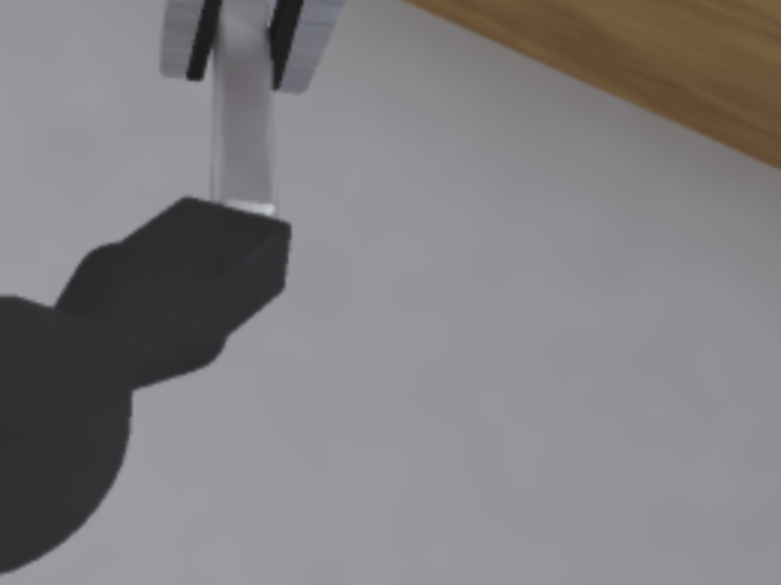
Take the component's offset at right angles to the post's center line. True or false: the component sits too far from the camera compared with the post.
False

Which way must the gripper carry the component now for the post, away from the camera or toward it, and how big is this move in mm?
Away from the camera, 1.8 mm.

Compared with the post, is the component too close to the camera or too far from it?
Too close

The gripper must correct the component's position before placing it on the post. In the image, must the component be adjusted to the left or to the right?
To the right

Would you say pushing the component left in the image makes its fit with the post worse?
Yes

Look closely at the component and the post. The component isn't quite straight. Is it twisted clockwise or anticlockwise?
anticlockwise

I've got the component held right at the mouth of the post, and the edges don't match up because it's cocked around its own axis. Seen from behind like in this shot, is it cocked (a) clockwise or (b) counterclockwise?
b

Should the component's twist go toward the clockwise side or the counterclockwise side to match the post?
clockwise

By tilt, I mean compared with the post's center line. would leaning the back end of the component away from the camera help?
yes

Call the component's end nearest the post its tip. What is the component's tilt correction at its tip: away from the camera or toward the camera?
The tip needs 9° toward the camera.

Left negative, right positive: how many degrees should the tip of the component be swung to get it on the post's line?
-29°

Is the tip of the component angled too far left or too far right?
Too far right
